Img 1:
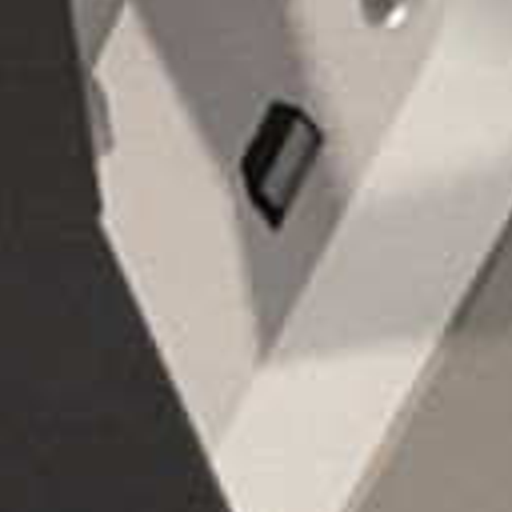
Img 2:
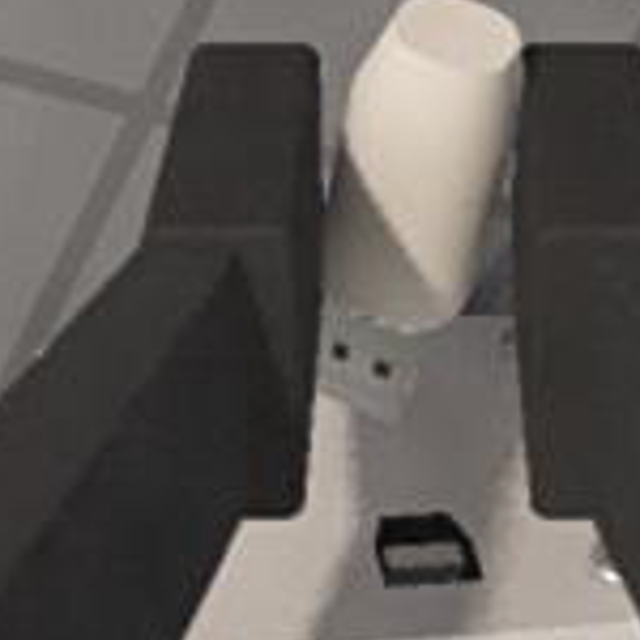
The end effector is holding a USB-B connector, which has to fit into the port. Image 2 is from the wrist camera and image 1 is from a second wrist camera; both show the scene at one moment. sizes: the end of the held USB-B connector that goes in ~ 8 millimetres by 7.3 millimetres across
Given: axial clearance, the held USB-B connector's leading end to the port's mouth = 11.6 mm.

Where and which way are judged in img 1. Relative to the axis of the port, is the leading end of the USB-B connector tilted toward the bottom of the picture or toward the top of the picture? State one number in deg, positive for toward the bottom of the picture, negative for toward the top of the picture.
-2
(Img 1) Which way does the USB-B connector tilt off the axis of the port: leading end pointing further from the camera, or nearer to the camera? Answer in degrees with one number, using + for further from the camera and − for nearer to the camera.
+7
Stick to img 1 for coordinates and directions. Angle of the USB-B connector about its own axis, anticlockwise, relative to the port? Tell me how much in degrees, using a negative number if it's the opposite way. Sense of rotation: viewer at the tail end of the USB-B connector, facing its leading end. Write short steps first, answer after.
Across its leading end, its midline runs from (71, 84) to (86, 170)
Matched to the port, that would run from (58, 102) to (100, 153)
So it's rolled about 32° clockwise
Answer: -32
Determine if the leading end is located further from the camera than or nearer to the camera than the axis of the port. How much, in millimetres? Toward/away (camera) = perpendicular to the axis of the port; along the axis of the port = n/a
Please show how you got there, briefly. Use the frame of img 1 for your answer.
Img 1: leading end at (78, 127), port at (277, 158)
Img 2: leading end at (364, 377), port at (424, 548)
Let g be the gap along the axis, d the offset away from img 1's camera, and s the offset downward in img 1
s ≈ 1.2 mm
In img 1 it looks 15.0 mm out along the axis: 0.81 g + 0.58 d = 15.0
In img 2 it looks -7.8 mm across the axis (right is positive): -0.73 d - 0.68 s = -7.8
Solving: g = 11.7 mm, d = 9.6 mm
Answer: 9.6 mm further
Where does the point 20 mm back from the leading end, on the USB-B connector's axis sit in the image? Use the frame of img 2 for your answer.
(411, 201)
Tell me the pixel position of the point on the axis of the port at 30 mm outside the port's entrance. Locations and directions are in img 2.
(488, 262)
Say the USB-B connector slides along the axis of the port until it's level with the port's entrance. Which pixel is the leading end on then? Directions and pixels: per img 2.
(345, 480)
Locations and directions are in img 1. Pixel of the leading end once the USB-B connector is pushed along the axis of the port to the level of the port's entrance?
(204, 157)
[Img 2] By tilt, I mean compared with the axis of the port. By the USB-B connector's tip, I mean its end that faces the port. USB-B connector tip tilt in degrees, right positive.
-3
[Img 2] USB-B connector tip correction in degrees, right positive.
3
